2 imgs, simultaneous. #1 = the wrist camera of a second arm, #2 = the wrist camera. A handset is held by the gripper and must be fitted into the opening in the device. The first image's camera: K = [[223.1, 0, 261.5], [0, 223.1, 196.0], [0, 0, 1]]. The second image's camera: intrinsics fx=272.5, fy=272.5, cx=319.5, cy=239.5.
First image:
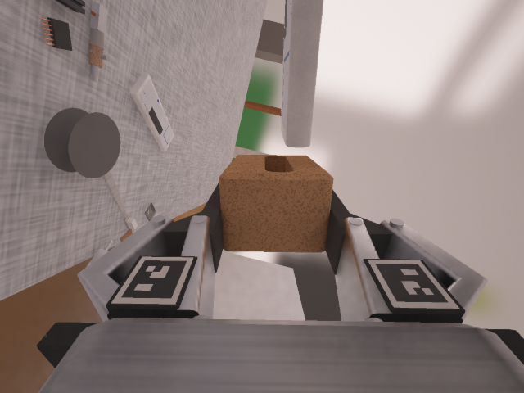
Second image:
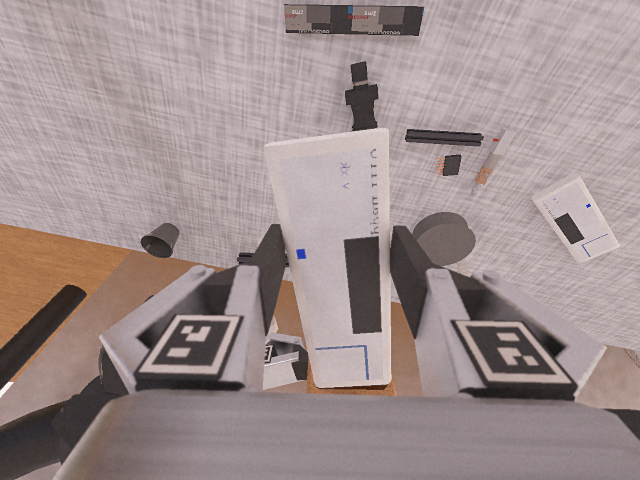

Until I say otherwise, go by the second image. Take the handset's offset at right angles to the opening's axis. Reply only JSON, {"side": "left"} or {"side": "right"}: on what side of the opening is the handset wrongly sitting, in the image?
{"side": "right"}

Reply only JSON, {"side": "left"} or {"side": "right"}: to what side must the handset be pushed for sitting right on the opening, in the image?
{"side": "left"}

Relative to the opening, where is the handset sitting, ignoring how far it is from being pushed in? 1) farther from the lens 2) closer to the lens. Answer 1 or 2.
2

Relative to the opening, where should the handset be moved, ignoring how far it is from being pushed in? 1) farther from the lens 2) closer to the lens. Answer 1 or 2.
1

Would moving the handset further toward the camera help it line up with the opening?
No

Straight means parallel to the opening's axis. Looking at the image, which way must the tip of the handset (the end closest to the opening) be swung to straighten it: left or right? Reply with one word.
left

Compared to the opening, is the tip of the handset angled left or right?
Right.

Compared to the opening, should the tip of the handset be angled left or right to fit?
Left.
